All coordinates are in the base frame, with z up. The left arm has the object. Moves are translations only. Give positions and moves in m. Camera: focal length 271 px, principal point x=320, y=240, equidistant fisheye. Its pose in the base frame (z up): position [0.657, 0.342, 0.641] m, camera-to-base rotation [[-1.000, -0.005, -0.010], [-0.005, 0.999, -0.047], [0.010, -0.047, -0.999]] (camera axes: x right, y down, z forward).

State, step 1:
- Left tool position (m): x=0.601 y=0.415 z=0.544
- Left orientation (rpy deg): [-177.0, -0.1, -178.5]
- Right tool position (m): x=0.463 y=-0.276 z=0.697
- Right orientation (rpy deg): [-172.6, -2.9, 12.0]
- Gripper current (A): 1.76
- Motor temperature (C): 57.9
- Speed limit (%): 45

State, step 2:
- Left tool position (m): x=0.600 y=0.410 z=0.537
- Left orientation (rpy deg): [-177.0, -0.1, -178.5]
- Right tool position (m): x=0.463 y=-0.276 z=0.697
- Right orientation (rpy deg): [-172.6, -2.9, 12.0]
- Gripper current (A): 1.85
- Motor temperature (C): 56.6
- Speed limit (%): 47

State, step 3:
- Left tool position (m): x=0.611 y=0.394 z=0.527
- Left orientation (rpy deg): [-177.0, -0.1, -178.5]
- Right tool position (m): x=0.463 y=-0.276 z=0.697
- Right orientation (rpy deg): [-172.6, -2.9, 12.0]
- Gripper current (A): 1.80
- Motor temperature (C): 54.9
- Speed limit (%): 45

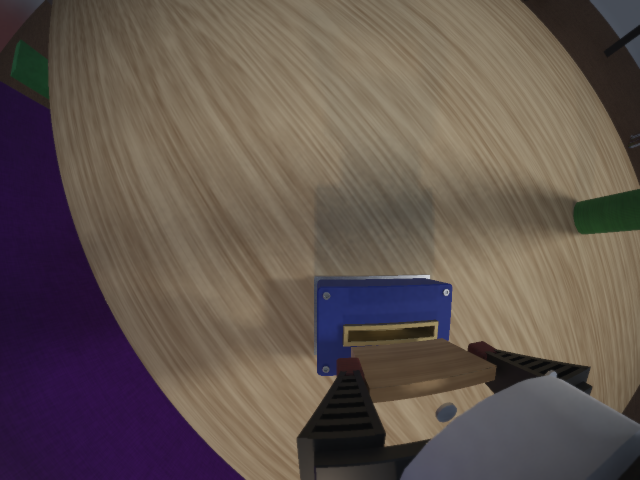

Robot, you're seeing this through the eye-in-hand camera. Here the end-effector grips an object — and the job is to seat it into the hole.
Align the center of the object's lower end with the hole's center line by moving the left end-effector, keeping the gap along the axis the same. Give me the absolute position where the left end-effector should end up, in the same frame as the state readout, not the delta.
x=0.611 y=0.390 z=0.527
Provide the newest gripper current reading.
1.80 A
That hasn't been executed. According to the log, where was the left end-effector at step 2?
x=0.600 y=0.410 z=0.537
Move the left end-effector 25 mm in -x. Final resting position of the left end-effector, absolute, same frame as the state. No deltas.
x=0.586 y=0.394 z=0.527
